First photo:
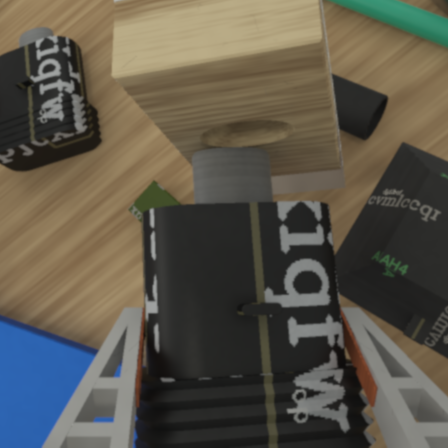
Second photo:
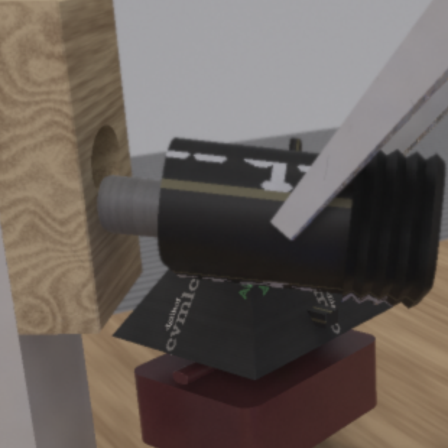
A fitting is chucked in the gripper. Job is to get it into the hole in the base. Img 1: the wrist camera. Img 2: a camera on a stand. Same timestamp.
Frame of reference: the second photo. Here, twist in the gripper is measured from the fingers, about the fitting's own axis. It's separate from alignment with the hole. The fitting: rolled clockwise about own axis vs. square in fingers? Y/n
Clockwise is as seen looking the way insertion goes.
Yes

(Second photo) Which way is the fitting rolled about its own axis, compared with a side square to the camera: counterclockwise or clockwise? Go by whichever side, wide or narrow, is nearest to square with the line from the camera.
Clockwise

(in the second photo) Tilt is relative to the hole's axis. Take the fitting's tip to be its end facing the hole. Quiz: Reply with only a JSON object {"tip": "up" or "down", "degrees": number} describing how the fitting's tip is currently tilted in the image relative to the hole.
{"tip": "up", "degrees": 7.0}

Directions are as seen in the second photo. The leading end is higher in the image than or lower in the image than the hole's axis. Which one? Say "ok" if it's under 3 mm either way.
Lower

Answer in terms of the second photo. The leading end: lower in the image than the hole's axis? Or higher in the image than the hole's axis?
Lower

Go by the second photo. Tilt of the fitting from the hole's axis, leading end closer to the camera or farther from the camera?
Closer

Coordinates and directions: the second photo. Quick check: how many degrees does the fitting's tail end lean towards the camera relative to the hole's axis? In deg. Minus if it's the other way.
-2.1

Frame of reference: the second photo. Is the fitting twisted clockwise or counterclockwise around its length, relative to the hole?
Clockwise

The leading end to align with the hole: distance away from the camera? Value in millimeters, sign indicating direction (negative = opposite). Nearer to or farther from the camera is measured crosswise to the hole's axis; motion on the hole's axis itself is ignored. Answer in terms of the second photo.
3.7
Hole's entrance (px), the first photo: (246, 134)
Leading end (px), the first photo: (230, 153)
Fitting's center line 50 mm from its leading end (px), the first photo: (245, 367)
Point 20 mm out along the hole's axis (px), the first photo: (250, 218)
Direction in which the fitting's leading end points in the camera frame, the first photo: [-0.05, -0.98, 0.22]
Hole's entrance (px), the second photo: (106, 160)
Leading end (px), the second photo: (108, 203)
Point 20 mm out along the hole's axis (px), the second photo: (202, 159)
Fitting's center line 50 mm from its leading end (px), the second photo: (349, 229)
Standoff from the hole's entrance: 1.0 mm
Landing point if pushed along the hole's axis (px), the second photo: (103, 203)
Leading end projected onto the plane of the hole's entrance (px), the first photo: (230, 149)

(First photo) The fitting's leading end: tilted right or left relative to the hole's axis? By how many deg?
Left, 1.9 degrees

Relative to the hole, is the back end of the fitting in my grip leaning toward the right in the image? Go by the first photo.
Yes

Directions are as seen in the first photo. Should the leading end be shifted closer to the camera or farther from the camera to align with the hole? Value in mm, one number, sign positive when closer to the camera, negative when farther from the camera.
8.8

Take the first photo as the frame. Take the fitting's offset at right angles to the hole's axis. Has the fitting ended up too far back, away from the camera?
Yes
